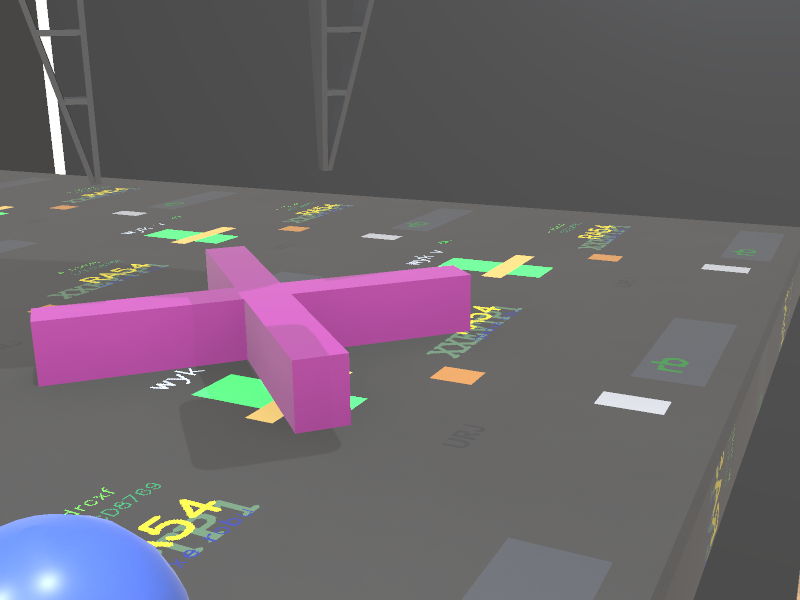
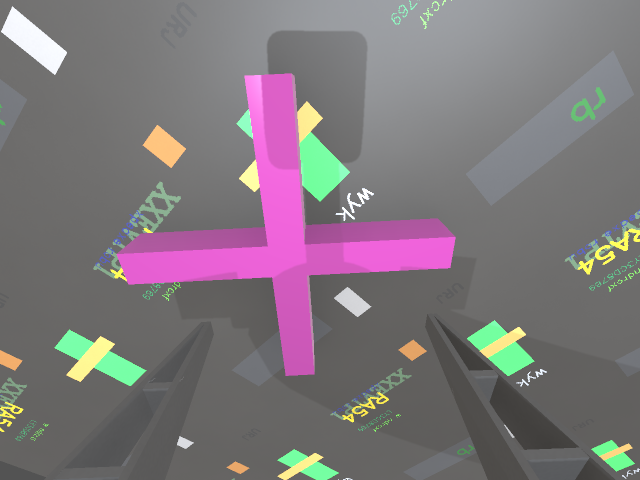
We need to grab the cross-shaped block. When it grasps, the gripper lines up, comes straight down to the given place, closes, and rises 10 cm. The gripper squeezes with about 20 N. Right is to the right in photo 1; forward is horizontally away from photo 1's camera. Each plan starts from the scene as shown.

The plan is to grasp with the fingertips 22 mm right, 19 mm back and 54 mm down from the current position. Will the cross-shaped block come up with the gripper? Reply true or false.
true

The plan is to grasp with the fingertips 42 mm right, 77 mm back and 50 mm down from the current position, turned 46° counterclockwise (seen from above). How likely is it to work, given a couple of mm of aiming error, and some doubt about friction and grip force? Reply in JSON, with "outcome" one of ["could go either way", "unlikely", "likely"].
{"outcome": "unlikely"}

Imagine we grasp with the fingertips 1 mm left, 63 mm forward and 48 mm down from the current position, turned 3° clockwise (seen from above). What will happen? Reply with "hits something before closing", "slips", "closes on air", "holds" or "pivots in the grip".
holds
